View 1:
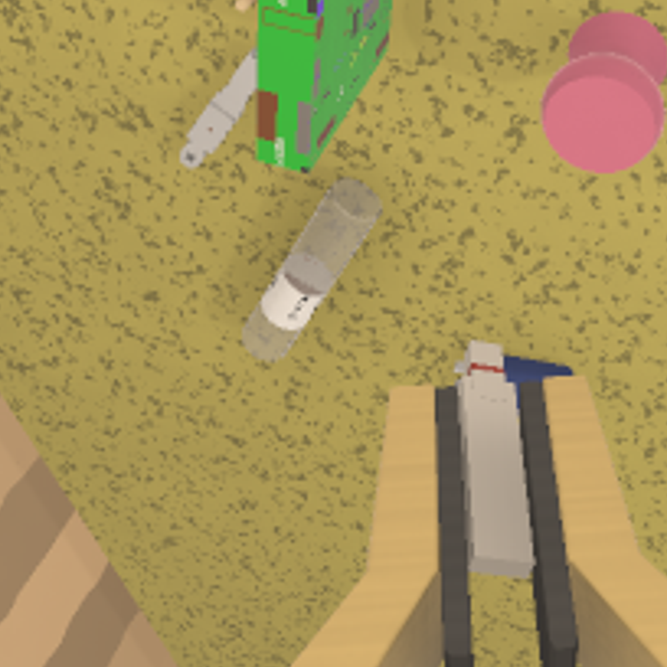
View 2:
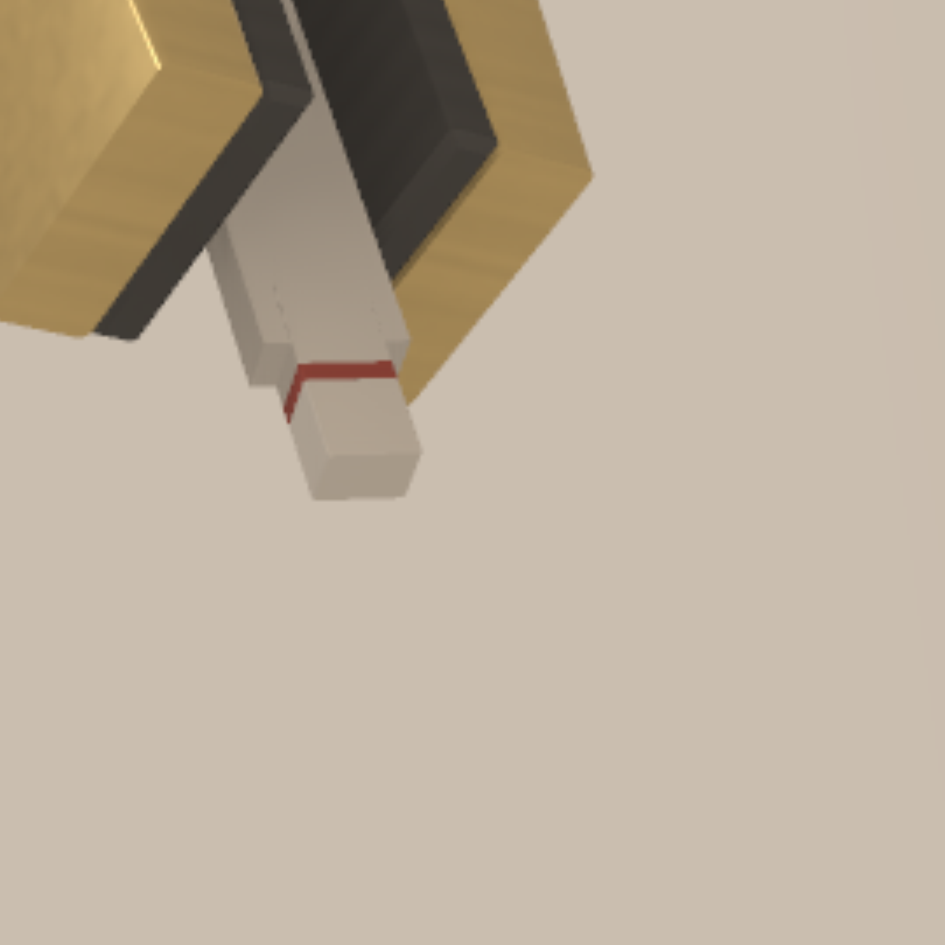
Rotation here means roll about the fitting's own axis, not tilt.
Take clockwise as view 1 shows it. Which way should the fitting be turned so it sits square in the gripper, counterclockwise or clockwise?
counterclockwise
